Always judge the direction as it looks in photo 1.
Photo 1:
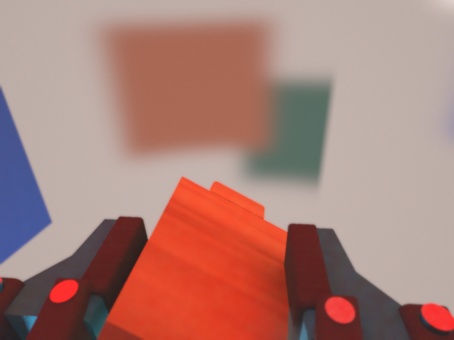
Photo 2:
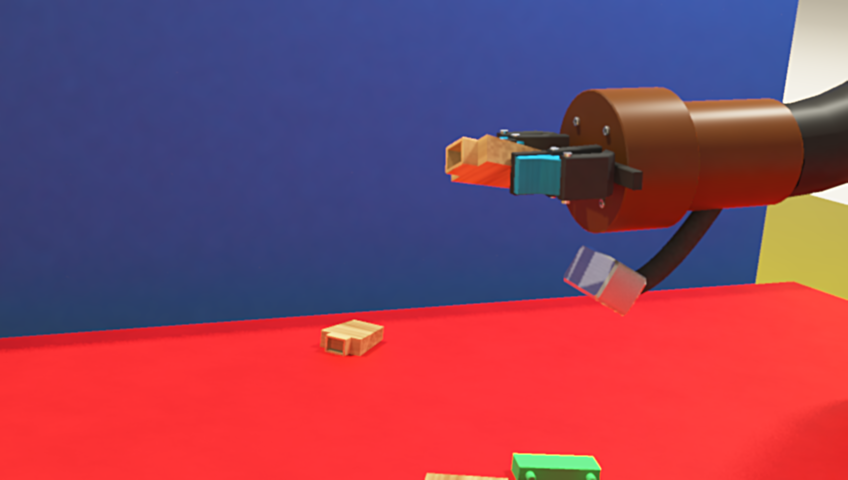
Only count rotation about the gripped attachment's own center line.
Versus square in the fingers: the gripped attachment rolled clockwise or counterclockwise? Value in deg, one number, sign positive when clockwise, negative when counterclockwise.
28
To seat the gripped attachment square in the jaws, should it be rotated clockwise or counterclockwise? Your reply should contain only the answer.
counterclockwise
